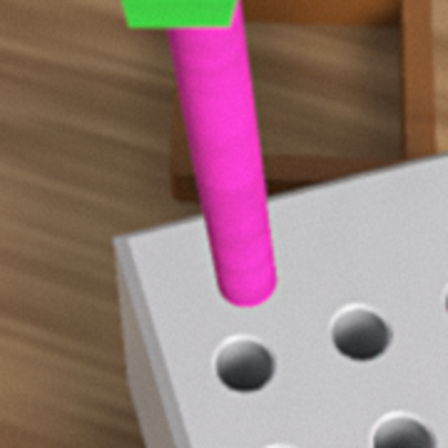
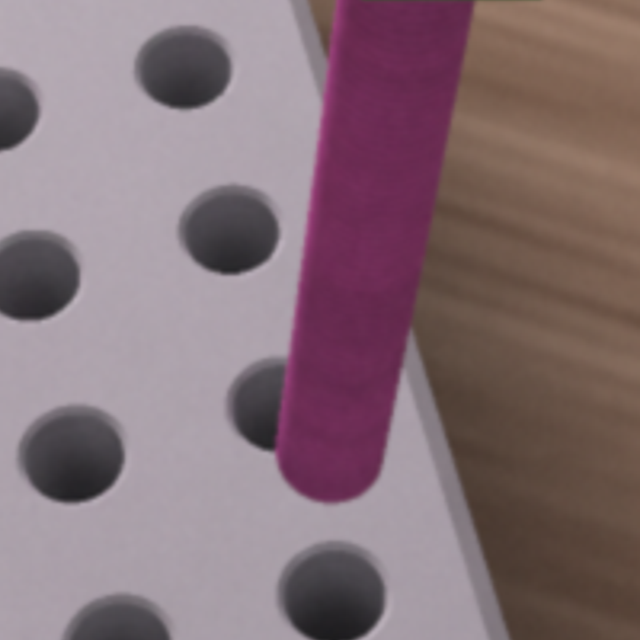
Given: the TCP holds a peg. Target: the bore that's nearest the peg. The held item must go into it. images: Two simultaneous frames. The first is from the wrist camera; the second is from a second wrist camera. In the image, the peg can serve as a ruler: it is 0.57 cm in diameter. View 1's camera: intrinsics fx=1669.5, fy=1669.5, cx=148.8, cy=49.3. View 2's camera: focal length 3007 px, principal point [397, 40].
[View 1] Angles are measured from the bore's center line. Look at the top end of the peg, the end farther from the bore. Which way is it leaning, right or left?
Left
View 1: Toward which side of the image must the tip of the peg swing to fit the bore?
Left
